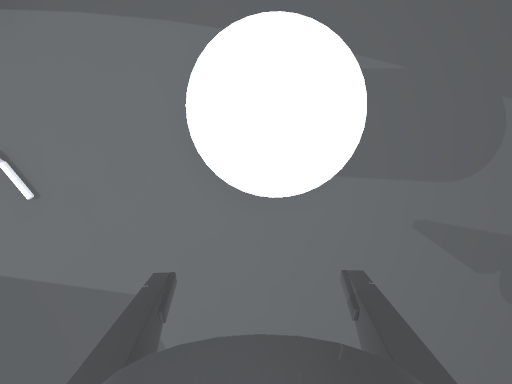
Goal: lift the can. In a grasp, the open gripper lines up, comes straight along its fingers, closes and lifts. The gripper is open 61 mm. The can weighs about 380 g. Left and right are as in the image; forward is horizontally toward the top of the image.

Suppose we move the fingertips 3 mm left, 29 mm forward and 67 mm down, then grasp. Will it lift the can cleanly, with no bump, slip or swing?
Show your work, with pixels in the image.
Open fingertips: [197, 179] and [306, 178]
Their height above the table: 65 mm
Way in: clear.
The fingers overlap it by 16 mm from their tips.
They only catch its edge, so the first finger pushes it aside.
Answer: No
